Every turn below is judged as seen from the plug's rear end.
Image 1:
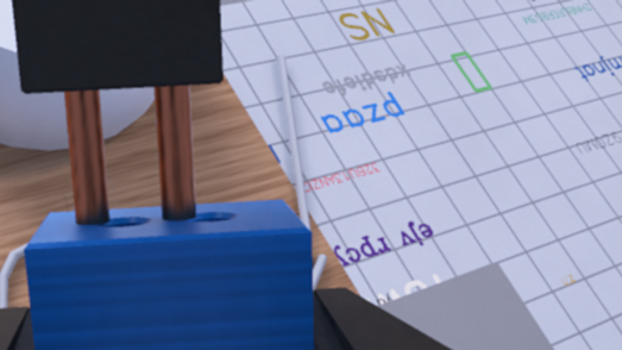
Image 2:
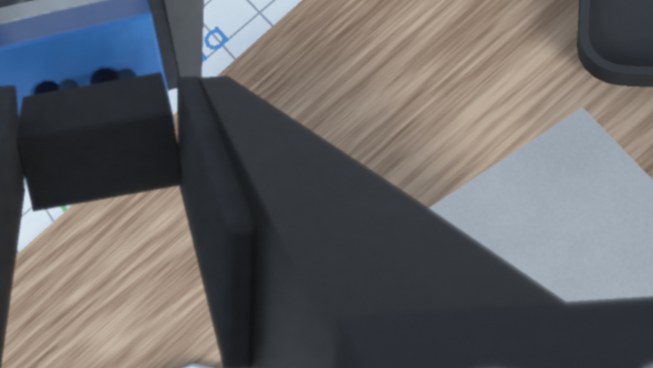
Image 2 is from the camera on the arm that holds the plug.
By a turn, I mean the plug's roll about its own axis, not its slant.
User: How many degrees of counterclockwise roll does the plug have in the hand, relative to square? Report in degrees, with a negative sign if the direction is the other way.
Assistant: +8

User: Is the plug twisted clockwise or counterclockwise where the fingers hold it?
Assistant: Counterclockwise
